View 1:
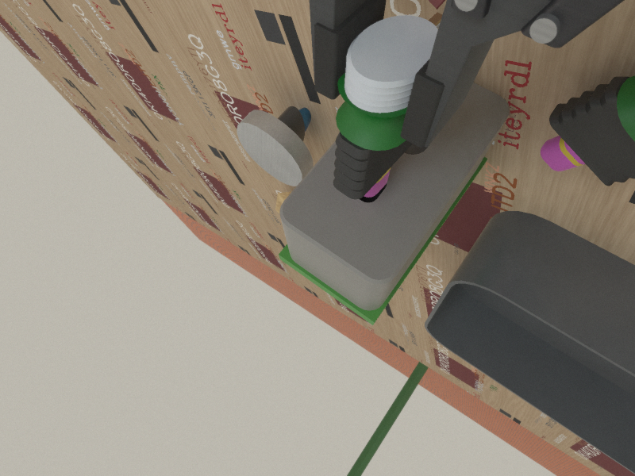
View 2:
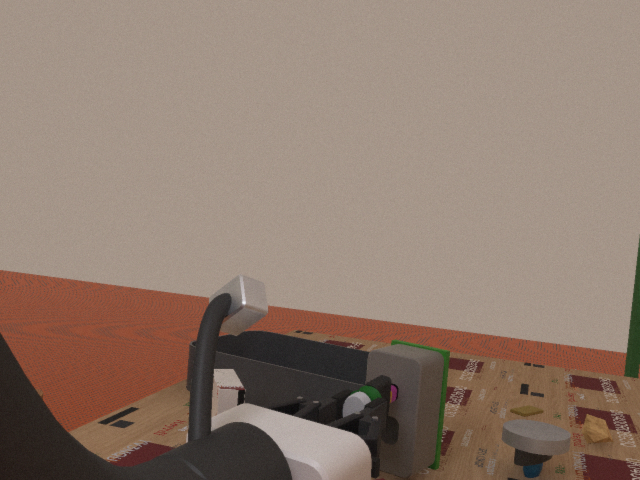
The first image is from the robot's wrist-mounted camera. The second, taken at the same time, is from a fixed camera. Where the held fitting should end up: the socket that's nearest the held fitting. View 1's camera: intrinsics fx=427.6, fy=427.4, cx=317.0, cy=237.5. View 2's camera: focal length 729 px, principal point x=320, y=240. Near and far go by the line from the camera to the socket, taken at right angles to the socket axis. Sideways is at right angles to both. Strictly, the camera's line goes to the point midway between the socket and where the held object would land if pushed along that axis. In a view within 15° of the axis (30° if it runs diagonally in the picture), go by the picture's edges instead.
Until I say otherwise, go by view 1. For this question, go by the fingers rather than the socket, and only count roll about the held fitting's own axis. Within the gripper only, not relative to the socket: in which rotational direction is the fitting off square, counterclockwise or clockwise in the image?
Clockwise

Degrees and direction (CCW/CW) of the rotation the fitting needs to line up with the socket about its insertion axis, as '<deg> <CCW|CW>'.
3 CCW

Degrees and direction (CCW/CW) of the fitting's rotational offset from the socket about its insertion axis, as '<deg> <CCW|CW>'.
3 CW

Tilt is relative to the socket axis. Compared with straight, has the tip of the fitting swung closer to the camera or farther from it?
closer

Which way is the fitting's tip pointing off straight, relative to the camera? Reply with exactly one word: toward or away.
toward
